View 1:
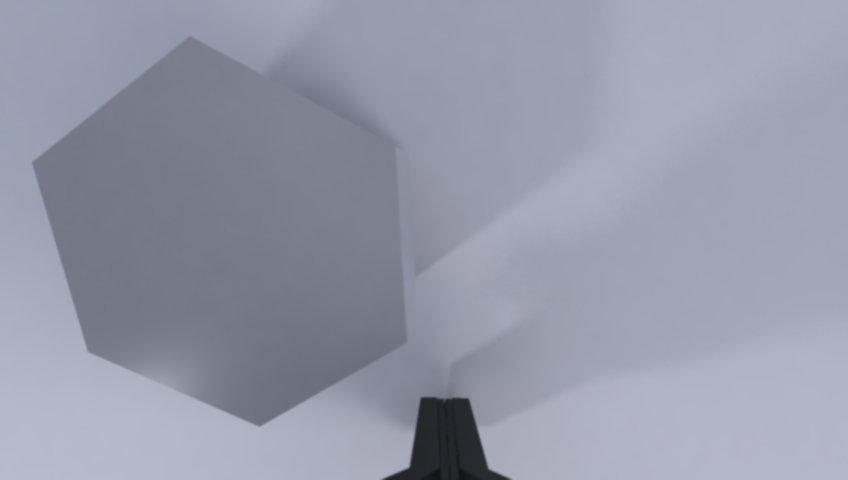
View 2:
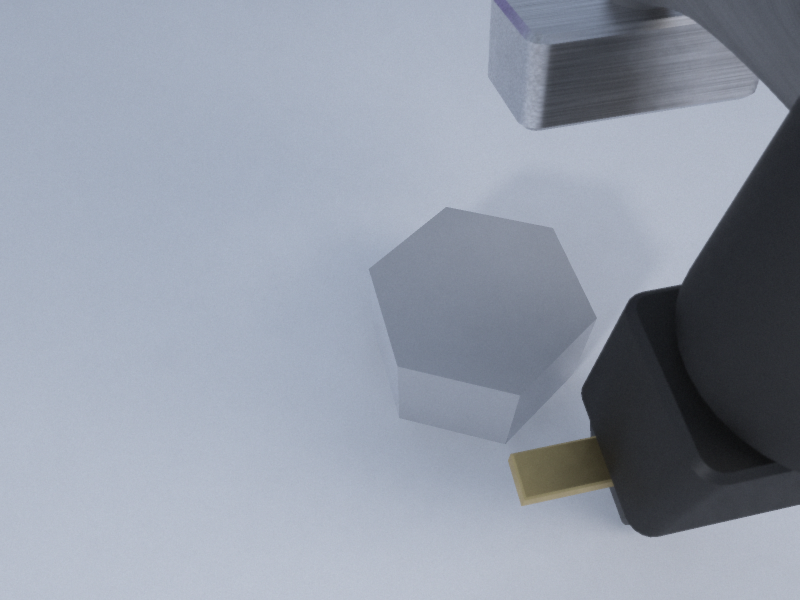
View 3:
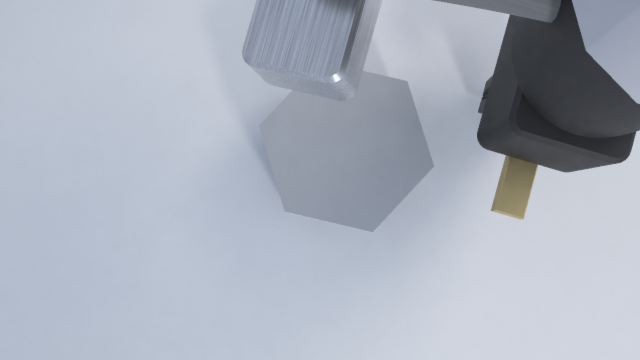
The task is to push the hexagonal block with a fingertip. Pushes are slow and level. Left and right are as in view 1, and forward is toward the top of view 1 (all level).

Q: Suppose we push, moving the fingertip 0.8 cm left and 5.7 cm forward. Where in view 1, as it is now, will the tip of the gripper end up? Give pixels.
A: (417, 246)

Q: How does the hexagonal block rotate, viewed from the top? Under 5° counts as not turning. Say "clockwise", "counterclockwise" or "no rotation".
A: counterclockwise
